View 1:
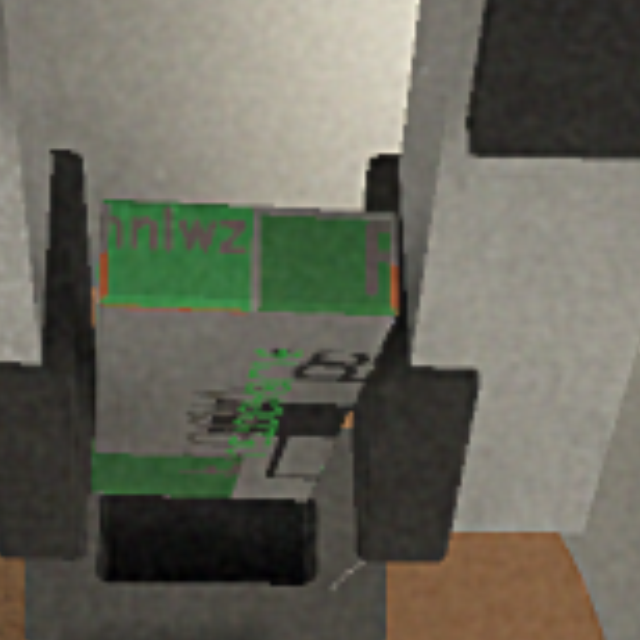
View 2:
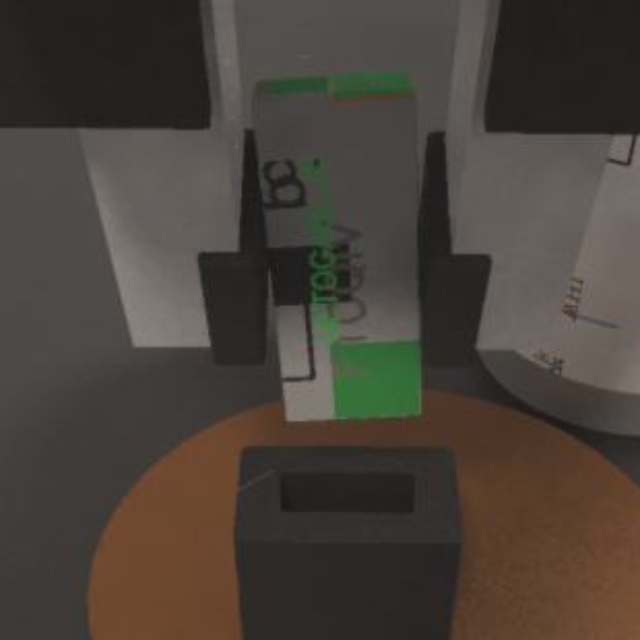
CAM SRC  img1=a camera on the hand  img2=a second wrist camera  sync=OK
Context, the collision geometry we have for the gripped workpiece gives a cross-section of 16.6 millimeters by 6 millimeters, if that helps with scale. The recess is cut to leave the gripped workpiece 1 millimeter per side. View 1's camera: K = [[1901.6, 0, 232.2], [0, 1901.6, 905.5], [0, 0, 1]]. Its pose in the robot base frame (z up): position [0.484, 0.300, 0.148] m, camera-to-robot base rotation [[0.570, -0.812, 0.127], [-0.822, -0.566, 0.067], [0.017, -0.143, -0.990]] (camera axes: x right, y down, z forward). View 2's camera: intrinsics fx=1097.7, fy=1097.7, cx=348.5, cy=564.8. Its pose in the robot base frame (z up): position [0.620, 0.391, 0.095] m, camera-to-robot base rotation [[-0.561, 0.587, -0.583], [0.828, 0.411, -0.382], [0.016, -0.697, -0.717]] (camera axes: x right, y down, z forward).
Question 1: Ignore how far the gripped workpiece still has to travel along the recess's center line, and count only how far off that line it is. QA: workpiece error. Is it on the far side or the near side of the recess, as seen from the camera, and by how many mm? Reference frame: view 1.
Far side, 1.0 mm

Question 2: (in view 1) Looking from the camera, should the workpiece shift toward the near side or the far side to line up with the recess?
Near side

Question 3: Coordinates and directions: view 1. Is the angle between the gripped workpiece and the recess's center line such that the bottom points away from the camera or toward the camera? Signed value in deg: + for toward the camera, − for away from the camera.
-4.9

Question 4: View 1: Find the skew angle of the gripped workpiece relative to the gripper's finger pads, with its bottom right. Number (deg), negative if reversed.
-4.1
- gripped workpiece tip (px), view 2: (354, 407)

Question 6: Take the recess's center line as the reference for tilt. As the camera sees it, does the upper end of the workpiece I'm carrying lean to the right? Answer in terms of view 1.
Yes

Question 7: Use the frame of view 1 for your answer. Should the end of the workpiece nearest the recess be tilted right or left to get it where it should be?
right
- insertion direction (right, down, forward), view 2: [-0.02, 0.70, 0.72]
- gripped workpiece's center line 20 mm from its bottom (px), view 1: (222, 370)
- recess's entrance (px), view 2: (348, 492)
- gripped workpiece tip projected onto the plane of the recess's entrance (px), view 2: (351, 497)
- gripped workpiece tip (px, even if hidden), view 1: (200, 459)
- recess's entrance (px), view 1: (206, 538)

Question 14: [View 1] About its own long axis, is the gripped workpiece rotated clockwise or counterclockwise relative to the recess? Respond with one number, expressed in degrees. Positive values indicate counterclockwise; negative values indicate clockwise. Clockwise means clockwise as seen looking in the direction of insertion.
0.0
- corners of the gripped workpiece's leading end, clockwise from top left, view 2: (291, 399), (416, 393), (418, 416), (290, 422)
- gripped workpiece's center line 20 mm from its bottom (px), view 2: (344, 258)
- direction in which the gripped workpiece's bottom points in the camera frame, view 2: [0.06, 0.75, 0.65]
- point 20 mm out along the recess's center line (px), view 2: (350, 370)
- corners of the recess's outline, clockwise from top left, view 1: (95, 491), (317, 493), (317, 585), (94, 583)
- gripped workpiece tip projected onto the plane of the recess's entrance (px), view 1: (200, 526)
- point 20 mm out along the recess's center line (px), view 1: (207, 447)
